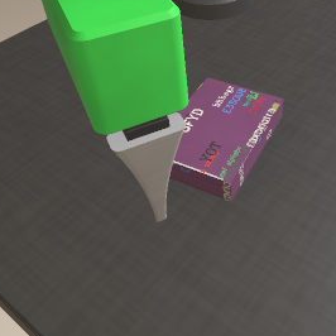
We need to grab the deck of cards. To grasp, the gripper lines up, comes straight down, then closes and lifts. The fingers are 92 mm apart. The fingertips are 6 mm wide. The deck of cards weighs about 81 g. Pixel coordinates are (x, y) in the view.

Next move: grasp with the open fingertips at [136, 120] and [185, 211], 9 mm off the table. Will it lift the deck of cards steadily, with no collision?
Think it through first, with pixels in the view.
Way in: clear.
The fingers overlap it by 9 mm from their tips.
They meet a corner or a slope.
That's too steep for friction to hold.
Answer: No
